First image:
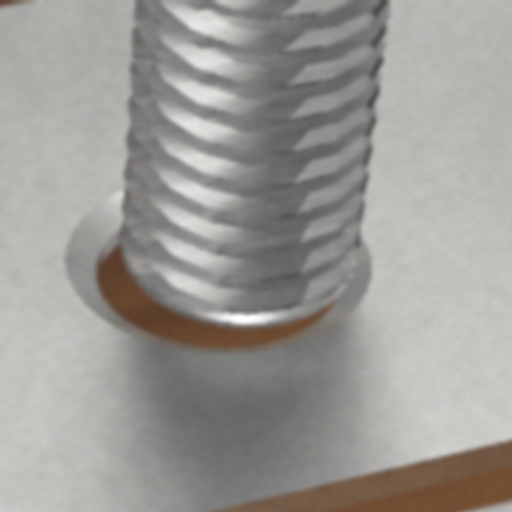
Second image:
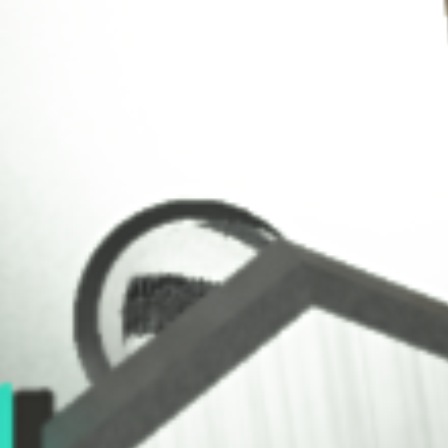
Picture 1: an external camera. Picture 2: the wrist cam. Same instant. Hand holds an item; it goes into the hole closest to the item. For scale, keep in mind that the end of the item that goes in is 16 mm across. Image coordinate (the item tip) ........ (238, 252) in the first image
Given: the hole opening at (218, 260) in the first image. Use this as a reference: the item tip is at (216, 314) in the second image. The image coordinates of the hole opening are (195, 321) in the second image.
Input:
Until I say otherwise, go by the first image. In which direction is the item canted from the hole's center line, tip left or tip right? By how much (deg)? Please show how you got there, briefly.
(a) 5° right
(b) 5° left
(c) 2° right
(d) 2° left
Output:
Tip at (238, 252)
10 mm back along its center line: (249, 131)
If it were straight, that would be at (245, 121)
The difference has a component of 4.9 px right
At about 15.86 px/mm, that's 4.9 / 15.86 = 0.3 mm
Its rear end leans asin(0.3 / 10) = 2° that way, so its tip points left
=> d
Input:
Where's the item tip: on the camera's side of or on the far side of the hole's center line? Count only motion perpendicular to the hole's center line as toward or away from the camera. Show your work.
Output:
Tip at (238, 252), hole at (218, 260)
Gap along the axis ≈ 1.8 mm
Pushed straight in, it lands at (236, 275)
Its miss has a component of 13.5 px towards the camera
Scale that way ≈ 8.87 px/mm
Offset = 13.5 / 8.87 = 1.5 mm
=> camera's side
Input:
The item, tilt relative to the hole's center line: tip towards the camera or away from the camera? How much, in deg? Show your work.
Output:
If it were straight, the item would be seen about 55° from end-on
It's seen about 49° from end-on
Its rear end leans 55 - 49 = 6° towards the camera, so its tip points away from the camera
=> away, 6°
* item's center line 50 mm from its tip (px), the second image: (264, 413)
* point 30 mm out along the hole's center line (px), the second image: (171, 374)
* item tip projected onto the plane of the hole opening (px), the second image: (218, 312)
